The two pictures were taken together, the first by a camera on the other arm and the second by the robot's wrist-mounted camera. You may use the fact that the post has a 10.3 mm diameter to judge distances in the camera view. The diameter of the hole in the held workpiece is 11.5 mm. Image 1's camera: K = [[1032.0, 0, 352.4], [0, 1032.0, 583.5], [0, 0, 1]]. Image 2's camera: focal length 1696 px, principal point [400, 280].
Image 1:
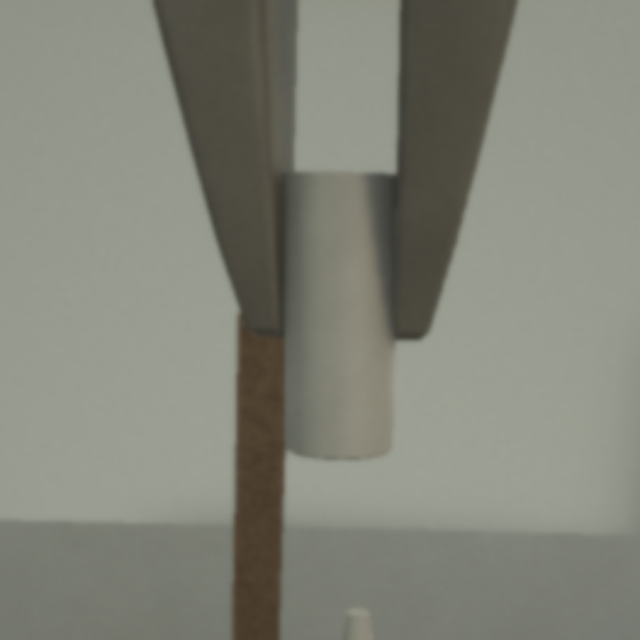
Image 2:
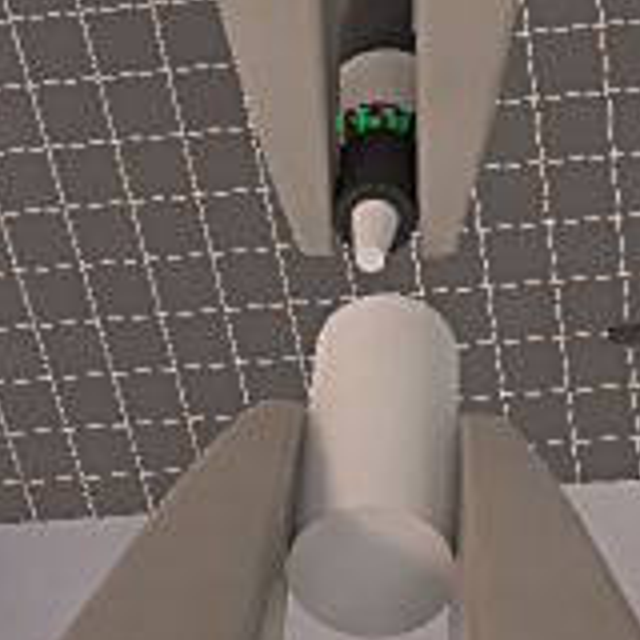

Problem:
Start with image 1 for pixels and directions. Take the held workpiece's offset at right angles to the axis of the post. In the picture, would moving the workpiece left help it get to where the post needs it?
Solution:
No

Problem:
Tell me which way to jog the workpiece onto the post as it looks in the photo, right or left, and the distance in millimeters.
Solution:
Right, 3.2 millimeters

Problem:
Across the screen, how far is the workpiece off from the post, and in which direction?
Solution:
3.2 mm to the left

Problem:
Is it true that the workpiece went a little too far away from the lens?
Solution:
No

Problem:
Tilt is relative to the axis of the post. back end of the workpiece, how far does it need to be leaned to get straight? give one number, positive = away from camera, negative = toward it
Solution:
+2°
